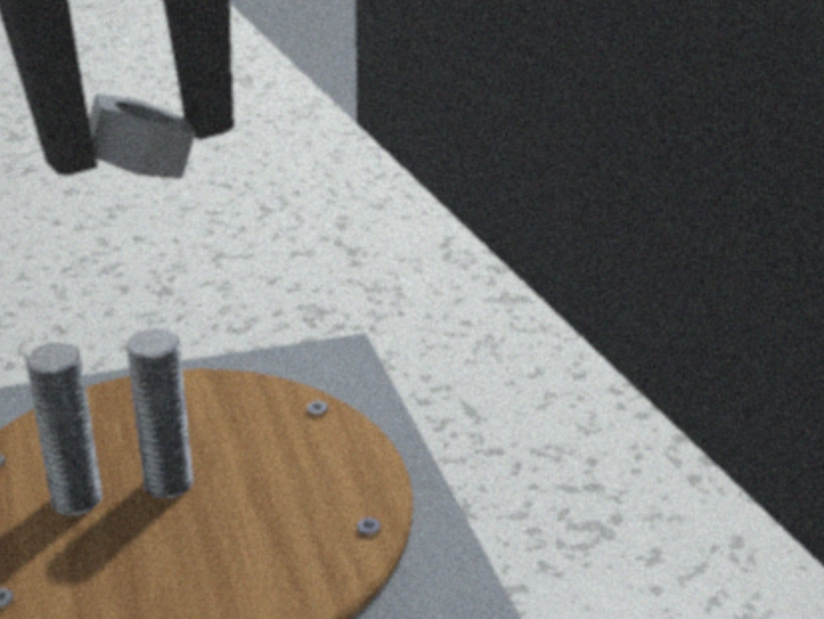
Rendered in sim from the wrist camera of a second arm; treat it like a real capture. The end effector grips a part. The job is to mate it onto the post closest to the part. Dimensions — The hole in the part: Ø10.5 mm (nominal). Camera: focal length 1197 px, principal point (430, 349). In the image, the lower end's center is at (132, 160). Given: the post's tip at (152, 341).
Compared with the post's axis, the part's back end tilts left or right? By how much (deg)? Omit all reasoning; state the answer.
right, 21°
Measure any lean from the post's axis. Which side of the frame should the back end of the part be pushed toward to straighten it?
Left
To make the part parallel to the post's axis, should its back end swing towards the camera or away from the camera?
towards
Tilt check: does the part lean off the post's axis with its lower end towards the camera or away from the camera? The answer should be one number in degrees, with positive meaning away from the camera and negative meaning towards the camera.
-8
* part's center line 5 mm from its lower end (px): (140, 132)
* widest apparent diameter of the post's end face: 52 px
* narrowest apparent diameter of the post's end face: 27 px
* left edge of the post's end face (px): (126, 343)
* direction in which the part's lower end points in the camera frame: [-0.34, 0.89, 0.32]
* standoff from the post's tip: 36.7 mm
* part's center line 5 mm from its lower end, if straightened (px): (129, 132)
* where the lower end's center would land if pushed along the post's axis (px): (152, 341)
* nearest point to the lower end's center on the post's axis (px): (132, 159)
